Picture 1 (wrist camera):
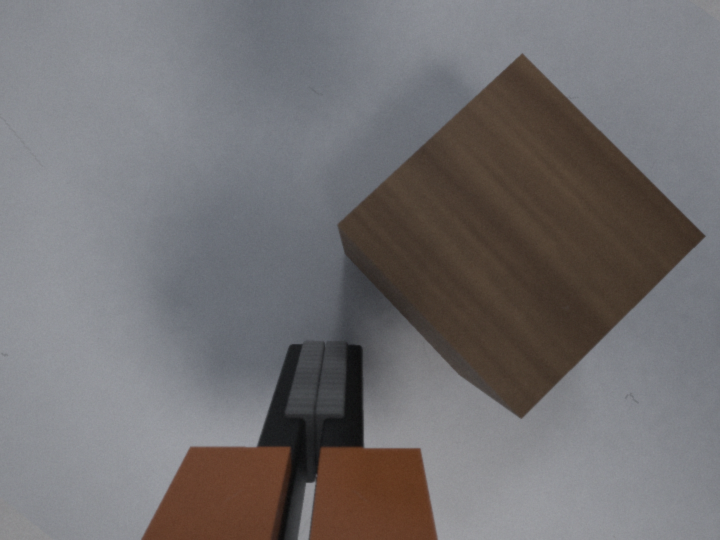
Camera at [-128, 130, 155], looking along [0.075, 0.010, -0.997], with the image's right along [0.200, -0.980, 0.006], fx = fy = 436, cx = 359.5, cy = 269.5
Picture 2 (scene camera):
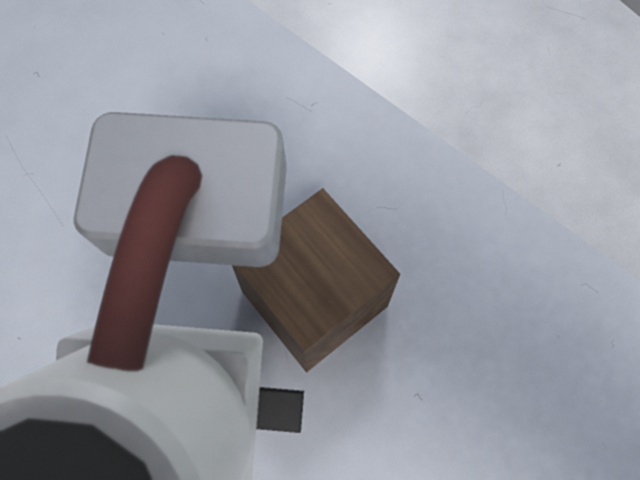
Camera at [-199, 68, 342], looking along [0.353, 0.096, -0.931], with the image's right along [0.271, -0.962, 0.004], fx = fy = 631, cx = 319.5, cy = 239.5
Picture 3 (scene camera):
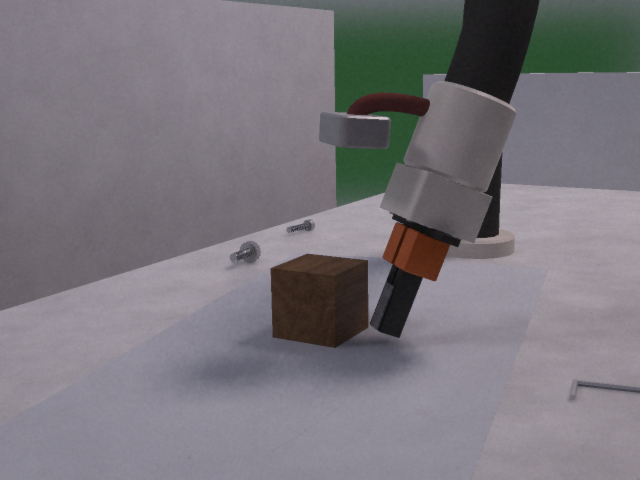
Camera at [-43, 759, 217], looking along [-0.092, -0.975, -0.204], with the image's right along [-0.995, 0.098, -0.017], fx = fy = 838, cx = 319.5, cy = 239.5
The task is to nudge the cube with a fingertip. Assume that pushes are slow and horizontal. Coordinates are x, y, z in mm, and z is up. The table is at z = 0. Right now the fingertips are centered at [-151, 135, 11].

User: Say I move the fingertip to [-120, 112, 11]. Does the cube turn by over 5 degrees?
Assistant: No.
